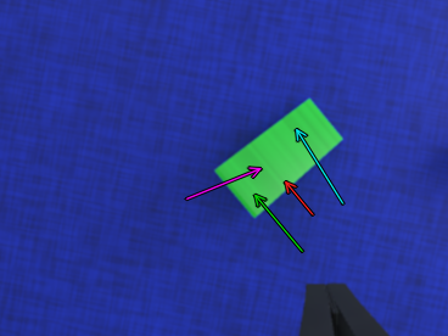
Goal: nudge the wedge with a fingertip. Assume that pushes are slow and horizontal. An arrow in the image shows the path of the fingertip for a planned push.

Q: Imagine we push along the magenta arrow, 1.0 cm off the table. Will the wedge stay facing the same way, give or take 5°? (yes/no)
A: yes
